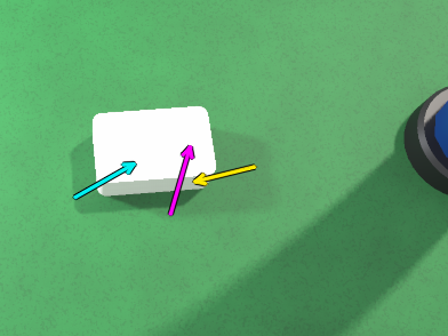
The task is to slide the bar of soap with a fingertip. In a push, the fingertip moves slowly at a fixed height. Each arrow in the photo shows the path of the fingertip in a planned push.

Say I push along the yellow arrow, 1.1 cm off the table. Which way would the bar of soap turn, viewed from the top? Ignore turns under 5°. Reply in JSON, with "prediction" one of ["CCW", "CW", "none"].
{"prediction": "CW"}
